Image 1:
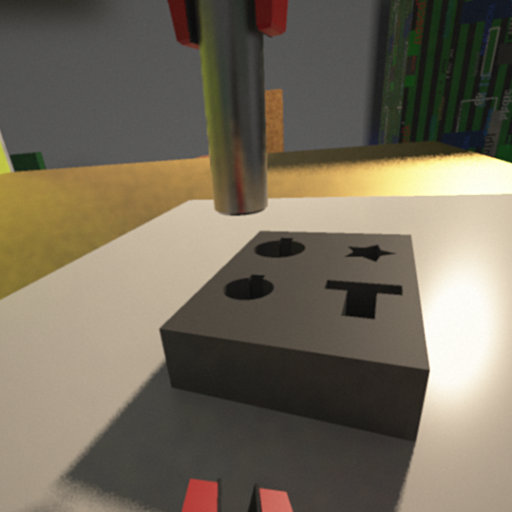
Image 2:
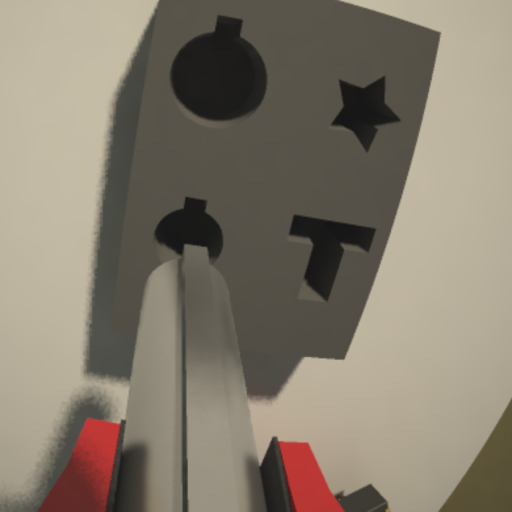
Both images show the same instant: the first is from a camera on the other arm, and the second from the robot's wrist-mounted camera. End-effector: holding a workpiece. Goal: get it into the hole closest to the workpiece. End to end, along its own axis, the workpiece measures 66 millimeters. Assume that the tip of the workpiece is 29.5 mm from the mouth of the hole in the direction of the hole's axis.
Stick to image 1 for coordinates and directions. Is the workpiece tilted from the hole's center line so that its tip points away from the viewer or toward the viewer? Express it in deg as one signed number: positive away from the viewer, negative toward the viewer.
0
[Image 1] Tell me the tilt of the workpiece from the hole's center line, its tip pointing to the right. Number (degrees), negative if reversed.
-1
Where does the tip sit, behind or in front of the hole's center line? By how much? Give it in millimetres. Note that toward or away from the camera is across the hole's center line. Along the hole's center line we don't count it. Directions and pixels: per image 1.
0.3 mm behind
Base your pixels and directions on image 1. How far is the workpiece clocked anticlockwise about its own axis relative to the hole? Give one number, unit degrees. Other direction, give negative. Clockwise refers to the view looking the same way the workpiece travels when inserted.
0
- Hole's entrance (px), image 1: (248, 288)
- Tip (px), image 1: (241, 209)
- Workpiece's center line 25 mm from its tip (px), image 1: (236, 128)
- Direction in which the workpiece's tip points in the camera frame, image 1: [0.08, 0.89, 0.45]
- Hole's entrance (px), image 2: (188, 241)
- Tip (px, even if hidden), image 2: (185, 293)
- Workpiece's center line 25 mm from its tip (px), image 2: (187, 365)
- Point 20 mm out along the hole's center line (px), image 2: (187, 274)
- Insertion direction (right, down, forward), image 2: [0.00, -0.31, 0.95]
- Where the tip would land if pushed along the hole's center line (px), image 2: (186, 241)
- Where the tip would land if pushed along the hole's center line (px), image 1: (247, 288)
